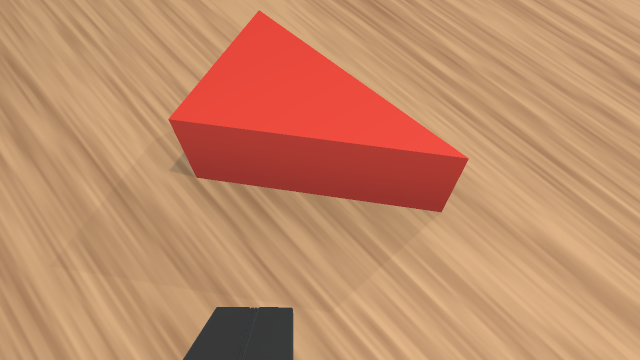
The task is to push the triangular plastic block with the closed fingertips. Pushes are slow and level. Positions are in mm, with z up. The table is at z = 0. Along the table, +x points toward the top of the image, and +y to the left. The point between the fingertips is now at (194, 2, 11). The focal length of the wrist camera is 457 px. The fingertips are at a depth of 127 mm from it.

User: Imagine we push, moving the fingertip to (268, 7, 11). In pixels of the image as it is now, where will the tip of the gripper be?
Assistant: (255, 112)

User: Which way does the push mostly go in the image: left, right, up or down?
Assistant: up

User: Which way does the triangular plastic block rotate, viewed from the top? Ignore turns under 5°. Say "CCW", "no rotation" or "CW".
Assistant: CW
